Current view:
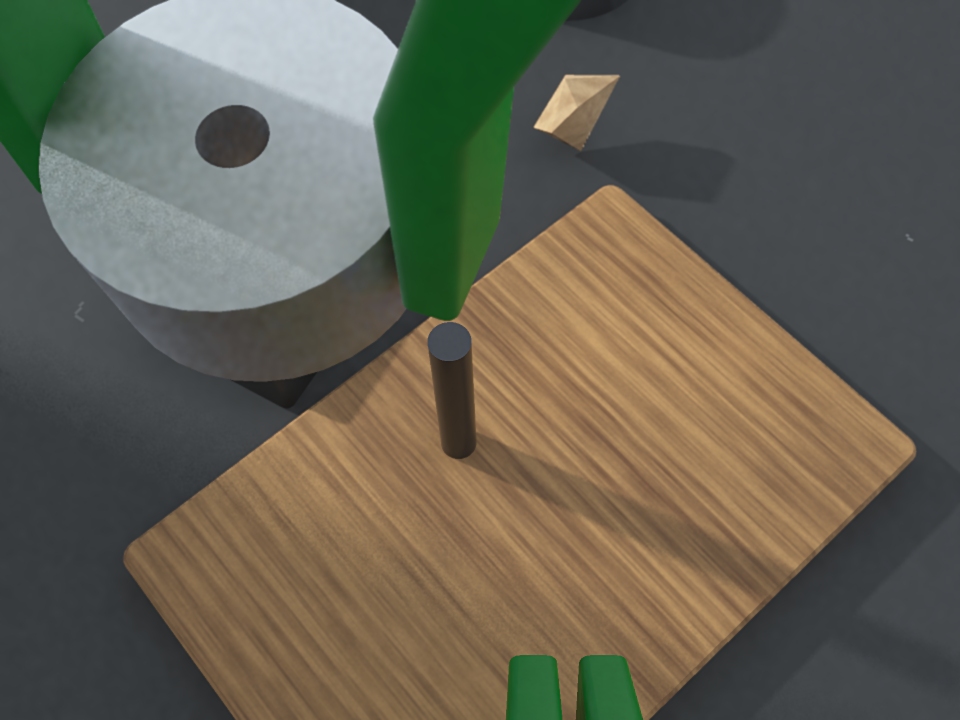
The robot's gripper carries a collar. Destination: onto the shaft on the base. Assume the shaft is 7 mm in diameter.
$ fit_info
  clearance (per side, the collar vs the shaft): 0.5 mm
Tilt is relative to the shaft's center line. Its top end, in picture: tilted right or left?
left
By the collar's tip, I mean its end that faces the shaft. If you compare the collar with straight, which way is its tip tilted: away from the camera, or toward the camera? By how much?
Away from the camera, 5 degrees
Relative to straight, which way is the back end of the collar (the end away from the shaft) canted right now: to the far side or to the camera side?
Camera side
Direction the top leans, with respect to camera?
Toward the camera.
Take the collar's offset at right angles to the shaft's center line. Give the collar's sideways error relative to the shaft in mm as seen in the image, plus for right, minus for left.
-20 mm
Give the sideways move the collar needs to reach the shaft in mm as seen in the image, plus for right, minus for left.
+20 mm
